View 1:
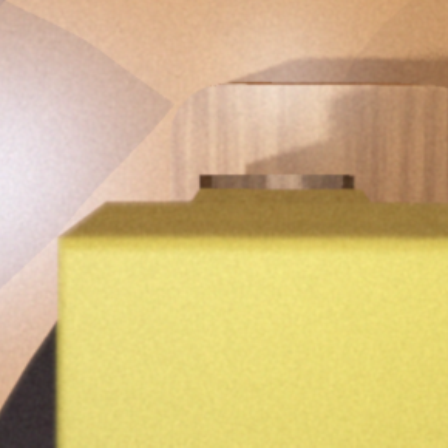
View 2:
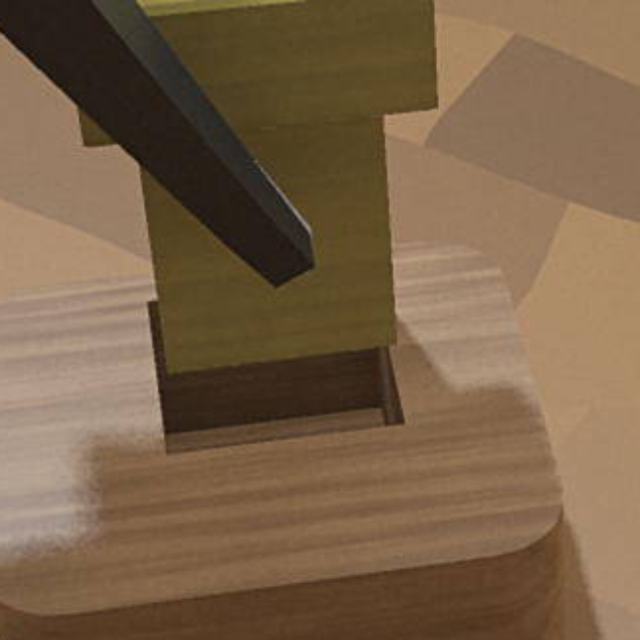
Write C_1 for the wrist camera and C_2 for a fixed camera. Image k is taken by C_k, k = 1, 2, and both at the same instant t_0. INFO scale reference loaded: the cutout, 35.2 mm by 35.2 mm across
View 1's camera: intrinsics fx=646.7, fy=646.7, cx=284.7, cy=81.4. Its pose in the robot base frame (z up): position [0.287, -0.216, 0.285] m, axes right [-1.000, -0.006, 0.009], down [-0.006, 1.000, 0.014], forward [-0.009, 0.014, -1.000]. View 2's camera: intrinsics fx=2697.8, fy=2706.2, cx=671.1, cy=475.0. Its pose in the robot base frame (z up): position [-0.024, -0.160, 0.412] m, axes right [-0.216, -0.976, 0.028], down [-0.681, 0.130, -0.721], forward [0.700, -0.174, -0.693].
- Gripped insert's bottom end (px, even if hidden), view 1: (280, 267)
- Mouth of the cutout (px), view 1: (276, 251)
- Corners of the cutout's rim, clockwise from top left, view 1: (199, 174), (354, 174), (353, 329), (198, 328)
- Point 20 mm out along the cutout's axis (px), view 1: (276, 280)
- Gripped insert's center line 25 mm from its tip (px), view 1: (280, 313)
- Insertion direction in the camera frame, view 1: [-0.01, -0.01, 1.00]
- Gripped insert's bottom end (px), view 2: (271, 292)
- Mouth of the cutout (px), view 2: (273, 361)
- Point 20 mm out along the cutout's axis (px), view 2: (263, 258)
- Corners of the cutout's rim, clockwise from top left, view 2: (146, 301), (372, 274), (405, 424), (166, 454)
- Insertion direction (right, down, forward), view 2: [-0.03, 0.72, 0.69]
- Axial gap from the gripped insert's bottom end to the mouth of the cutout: 14.2 mm
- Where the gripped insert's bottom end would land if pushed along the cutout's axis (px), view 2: (278, 364)
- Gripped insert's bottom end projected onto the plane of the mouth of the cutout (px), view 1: (280, 249)
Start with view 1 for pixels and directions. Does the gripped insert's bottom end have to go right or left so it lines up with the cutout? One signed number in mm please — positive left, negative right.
+0.8
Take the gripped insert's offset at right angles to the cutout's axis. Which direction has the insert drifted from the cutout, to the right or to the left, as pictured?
It has drifted to the right.
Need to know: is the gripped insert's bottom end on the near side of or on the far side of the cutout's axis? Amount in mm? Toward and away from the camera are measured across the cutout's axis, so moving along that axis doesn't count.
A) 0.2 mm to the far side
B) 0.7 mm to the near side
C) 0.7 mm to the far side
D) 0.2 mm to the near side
B
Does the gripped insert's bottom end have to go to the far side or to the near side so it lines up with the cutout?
Far side
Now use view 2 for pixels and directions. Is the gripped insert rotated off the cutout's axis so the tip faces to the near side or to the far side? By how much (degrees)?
0°
